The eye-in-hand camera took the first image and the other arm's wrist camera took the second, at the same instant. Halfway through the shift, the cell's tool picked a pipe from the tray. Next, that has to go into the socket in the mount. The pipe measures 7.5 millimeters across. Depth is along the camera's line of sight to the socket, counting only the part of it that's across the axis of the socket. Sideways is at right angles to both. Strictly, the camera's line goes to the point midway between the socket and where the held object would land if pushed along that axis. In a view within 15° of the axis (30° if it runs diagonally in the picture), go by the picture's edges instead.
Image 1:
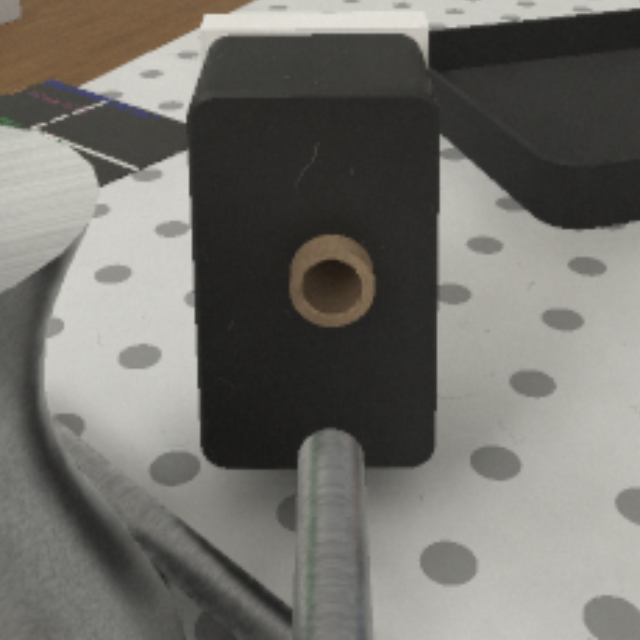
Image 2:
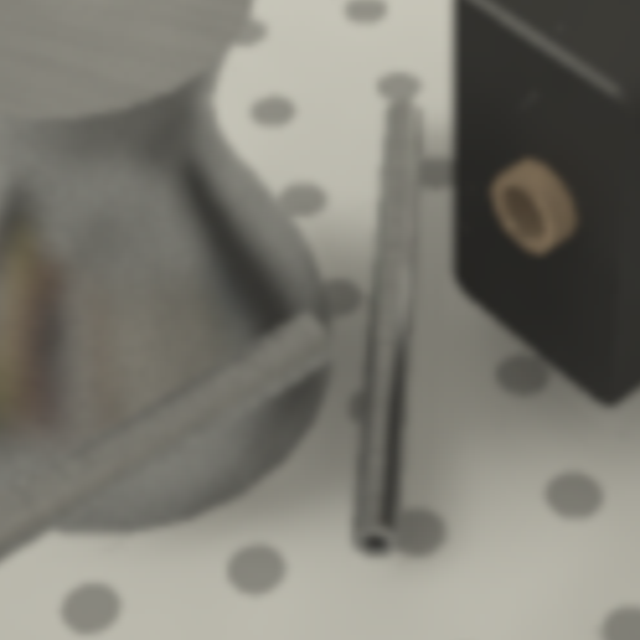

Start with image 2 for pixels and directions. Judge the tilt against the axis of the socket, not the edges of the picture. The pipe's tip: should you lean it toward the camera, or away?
toward
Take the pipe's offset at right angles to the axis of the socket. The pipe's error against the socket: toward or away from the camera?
Toward
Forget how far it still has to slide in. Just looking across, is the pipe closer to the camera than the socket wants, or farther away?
closer
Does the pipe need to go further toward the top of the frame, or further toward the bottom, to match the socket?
Further toward the bottom
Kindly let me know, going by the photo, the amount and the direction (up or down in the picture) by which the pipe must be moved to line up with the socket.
Down, 1 mm
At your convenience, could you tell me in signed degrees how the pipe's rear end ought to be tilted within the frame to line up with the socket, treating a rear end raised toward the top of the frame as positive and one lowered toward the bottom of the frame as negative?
-1.6°
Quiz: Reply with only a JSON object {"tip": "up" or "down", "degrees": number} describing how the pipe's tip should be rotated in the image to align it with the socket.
{"tip": "up", "degrees": 1.6}
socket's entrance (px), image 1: (332, 288)
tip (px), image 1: (331, 458)
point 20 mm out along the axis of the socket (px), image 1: (333, 367)
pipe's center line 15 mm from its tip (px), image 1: (332, 554)
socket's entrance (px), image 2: (522, 213)
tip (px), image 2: (315, 337)
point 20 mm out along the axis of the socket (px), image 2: (423, 278)
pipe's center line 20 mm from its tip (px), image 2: (200, 407)
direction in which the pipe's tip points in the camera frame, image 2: [0.77, -0.35, 0.53]
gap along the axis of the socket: 40 mm
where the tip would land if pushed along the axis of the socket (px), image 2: (520, 204)
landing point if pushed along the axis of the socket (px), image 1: (328, 279)
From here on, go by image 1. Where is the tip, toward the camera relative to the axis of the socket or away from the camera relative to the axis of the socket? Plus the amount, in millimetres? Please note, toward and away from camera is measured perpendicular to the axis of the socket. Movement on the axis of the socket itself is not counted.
toward, 1 mm
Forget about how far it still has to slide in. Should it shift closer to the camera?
No
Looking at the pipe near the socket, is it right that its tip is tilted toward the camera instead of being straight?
No
